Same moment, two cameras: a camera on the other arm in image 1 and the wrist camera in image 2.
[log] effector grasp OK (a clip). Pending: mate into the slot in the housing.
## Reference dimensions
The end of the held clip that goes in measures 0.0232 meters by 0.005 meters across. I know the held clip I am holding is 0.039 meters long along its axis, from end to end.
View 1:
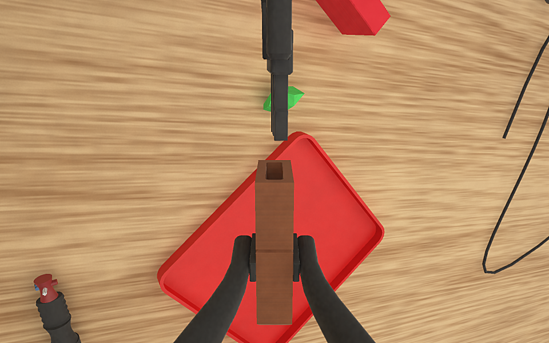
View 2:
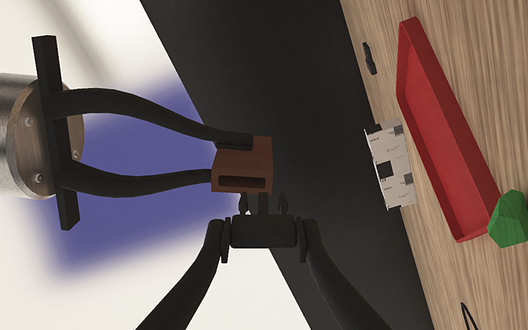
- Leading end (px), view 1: [278, 135]
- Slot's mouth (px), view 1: [274, 170]
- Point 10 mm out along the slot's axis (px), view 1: [274, 144]
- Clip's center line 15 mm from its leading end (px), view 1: [278, 97]
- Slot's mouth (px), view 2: [241, 182]
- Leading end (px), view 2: [263, 196]
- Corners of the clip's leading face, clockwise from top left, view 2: [241, 191], [284, 191], [284, 200], [242, 200]
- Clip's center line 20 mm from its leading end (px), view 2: [263, 216]
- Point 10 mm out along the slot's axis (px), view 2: [240, 190]
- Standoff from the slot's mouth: 11.1 mm
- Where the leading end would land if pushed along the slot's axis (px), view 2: [263, 186]
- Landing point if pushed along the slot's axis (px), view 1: [278, 162]
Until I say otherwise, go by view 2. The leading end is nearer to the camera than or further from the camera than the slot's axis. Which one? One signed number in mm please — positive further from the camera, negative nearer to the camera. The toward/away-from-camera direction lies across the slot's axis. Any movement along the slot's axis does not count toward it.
1.8
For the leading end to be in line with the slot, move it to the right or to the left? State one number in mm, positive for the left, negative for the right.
11.1
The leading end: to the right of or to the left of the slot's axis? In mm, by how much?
11.1 mm right
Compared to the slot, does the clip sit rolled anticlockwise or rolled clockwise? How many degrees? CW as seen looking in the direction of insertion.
4 degrees anticlockwise
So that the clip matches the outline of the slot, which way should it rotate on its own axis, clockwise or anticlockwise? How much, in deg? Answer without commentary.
4 degrees clockwise
